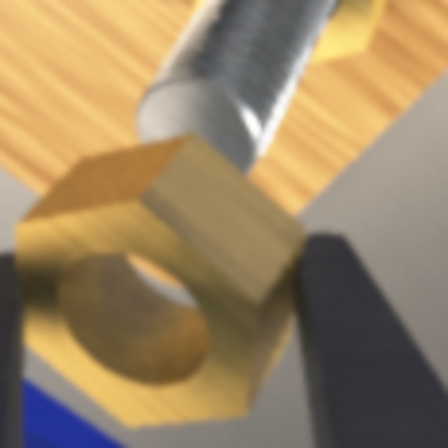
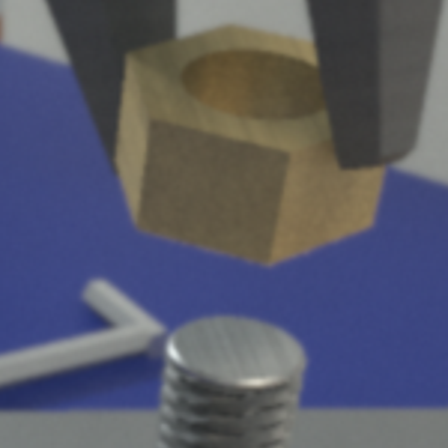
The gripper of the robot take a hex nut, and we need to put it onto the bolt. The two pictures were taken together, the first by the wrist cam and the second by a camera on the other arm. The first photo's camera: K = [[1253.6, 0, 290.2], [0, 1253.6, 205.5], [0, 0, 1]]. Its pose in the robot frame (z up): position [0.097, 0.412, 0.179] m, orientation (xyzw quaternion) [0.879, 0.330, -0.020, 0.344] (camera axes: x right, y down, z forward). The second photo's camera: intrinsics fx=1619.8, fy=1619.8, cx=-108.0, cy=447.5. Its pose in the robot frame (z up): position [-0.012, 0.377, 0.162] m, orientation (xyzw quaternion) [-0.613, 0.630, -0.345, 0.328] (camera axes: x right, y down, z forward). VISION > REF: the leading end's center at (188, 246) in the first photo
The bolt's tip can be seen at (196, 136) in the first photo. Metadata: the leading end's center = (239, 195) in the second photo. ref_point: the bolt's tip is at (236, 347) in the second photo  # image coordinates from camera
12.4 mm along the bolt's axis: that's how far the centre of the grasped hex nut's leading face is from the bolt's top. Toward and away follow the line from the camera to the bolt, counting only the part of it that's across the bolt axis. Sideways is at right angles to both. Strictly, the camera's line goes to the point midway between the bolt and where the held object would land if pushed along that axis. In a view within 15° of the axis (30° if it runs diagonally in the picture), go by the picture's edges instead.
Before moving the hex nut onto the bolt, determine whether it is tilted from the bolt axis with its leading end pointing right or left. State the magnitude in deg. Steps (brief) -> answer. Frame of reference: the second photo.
Leading end at (239, 195)
10 mm back along its center line: (258, 85)
If it were straight, that would be at (255, 80)
The difference has a component of 3.7 px right
At about 12.77 px/mm, that's 3.7 / 12.77 = 0.3 mm
Its tail end leans asin(0.3 / 10) = 2° that way, so its leading end points left
Final answer: Left, 2 degrees
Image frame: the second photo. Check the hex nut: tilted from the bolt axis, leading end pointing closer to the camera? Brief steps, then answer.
Leading end at (239, 195)
10 mm back along its center line: (258, 85)
If it were straight, that would be at (255, 80)
The difference has a component of 4.6 px closer to the camera
At about 4.38 px/mm, that's 4.6 / 4.38 = 1.1 mm
Its tail end leans asin(1.1 / 10) = 6° that way, so its leading end points farther from the camera
Final answer: No
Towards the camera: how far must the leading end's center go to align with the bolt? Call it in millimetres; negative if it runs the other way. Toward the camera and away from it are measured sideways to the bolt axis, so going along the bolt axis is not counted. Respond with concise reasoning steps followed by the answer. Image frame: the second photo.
The second photo: leading end at (239, 195), bolt at (236, 347)
The first photo: leading end at (188, 246), bolt at (196, 136)
Let g be the gap along the axis, d the offset away from the second photo's camera, and s the offset to the right in the second photo
s ≈ -1.5 mm
In the second photo it looks 12.6 mm out along the axis: 0.88 g + 0.48 d = 12.6
In the first photo it looks 3.8 mm across the axis (right is positive): 0.91 d - 0.42 s = 3.8
Solving: g = 12.4 mm, d = 3.5 mm
Final answer: +3.5
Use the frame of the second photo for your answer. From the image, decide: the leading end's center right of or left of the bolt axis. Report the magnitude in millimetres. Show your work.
Leading end at (239, 195), bolt at (236, 347)
Gap along the axis ≈ 12.4 mm
Pushed straight on, it lands at (221, 325)
Its miss has a component of 18.0 px left
Scale that way ≈ 11.76 px/mm
Offset = 18.0 / 11.76 = 1.5 mm
Final answer: Left, 1.5 mm
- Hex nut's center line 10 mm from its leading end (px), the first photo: (133, 320)
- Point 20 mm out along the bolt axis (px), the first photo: (111, 282)
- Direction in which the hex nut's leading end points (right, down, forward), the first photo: [0.34, -0.52, 0.78]
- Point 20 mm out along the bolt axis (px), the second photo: (268, 126)
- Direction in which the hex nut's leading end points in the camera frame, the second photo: [-0.01, 0.77, 0.63]
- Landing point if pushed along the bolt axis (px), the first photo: (233, 159)
